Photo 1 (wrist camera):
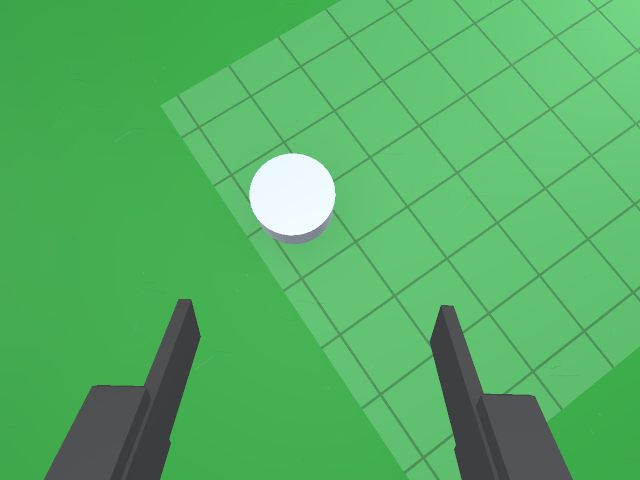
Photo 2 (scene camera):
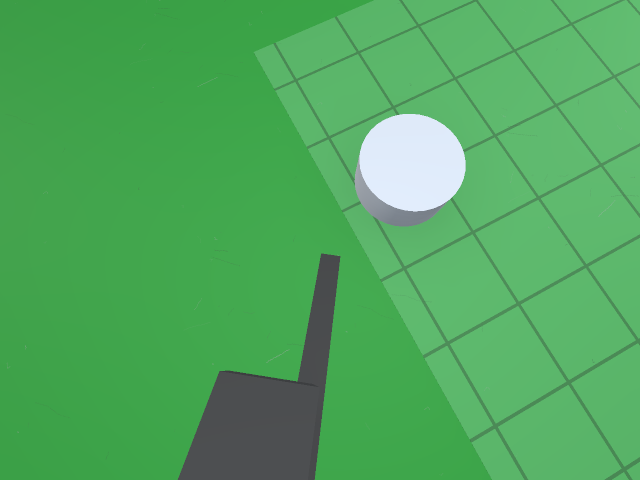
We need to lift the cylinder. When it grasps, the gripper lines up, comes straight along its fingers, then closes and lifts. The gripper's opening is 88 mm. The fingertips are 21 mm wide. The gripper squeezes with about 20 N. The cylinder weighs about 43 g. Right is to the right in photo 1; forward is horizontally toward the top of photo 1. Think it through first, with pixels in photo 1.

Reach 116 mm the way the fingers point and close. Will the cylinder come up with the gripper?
Open fingertips: [246, 168] and [392, 172]
Their height above the table: 17 mm
Way in: clear.
The fingers overlap it by 24 mm from their tips.
Width at the pads: 48 mm
Once gripped, the pads press on it head-on.
Weight: about 43 g
Center of mass: [293, 200]
The pads can hold that.
Answer: Yes
